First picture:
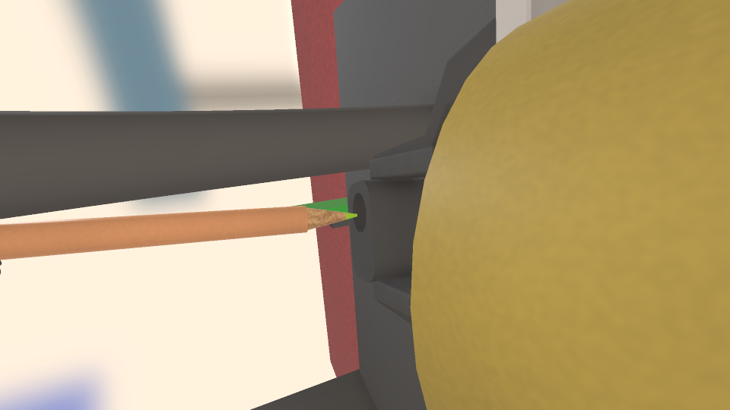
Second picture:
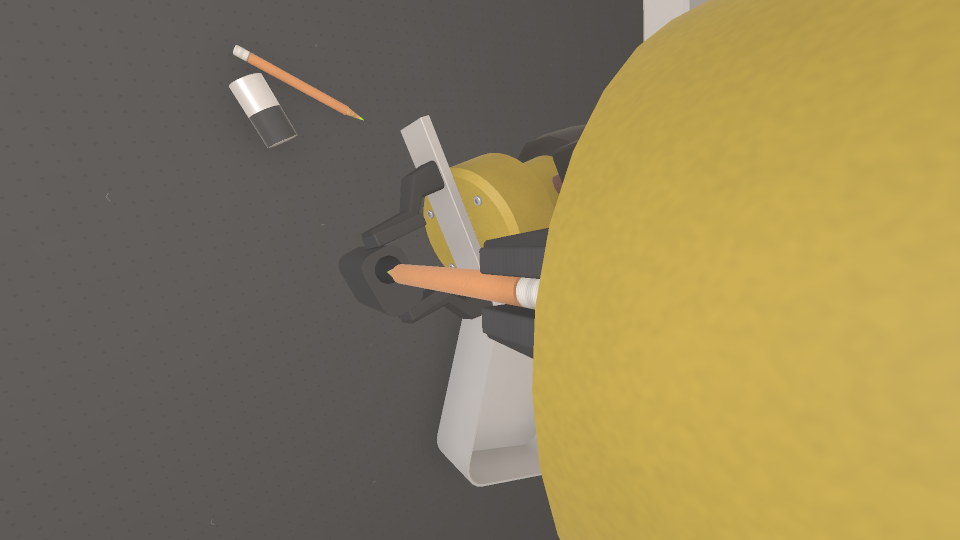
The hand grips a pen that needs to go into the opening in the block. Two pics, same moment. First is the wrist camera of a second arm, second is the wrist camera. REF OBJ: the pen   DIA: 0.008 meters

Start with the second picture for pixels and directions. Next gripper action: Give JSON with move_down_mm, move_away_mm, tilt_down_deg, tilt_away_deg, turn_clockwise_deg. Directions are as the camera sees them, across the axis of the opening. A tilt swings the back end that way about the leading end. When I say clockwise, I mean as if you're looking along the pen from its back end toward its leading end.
{"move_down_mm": -1.1, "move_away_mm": 0.2, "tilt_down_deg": 0, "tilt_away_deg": 0, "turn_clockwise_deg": 0}
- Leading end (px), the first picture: (357, 215)
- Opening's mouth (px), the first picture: (359, 212)
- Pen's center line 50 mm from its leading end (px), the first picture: (173, 228)
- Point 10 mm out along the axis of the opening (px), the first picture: (327, 215)
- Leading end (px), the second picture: (388, 272)
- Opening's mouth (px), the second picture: (388, 269)
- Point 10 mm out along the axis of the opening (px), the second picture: (396, 270)
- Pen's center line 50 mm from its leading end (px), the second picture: (438, 278)
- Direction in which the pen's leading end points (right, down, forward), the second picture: [-0.53, -0.04, 0.85]
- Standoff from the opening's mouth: 0.4 mm
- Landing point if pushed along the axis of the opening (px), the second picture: (388, 272)
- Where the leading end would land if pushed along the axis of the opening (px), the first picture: (358, 215)
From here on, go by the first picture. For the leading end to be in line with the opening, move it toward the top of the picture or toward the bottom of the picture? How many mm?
Up, 0.7 mm
